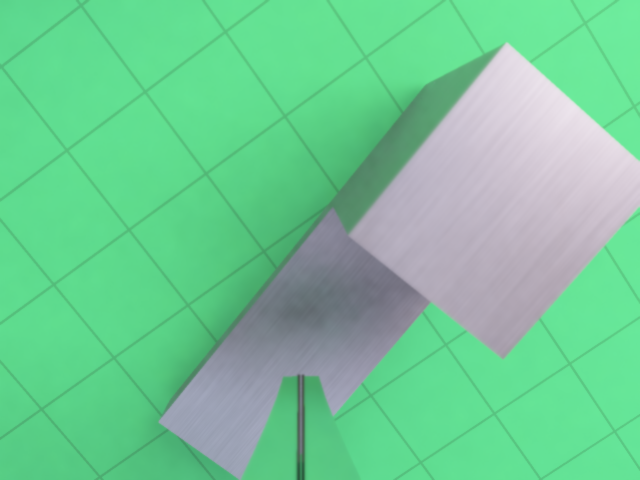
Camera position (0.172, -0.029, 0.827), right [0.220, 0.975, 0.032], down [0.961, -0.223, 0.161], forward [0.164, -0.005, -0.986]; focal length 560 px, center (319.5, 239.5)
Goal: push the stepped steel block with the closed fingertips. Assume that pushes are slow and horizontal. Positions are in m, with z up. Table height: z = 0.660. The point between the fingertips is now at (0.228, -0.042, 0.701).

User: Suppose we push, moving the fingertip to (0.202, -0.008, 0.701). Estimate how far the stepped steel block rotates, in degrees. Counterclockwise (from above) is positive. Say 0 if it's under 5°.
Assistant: 0

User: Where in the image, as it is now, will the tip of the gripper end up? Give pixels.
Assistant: (419, 255)
